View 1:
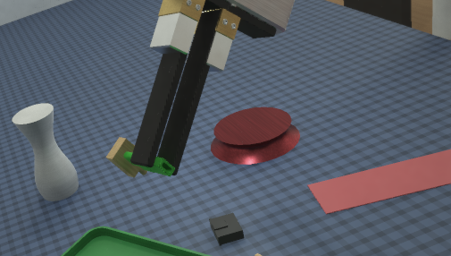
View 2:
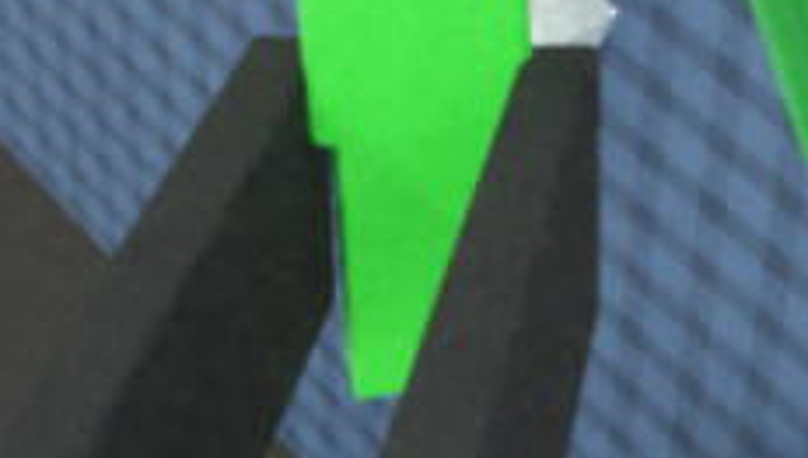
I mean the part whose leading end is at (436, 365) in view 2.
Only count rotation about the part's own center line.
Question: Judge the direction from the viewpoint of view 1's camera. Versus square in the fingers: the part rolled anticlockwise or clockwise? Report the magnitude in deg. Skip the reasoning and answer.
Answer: 18° clockwise
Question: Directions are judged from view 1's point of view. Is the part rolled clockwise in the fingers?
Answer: Yes
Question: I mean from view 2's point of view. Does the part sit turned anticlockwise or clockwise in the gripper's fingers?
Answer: Anticlockwise
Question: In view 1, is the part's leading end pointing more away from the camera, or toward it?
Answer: Toward
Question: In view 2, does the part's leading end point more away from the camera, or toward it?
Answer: Away
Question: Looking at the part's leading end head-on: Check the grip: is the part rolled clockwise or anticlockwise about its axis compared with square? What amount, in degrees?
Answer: 18° clockwise
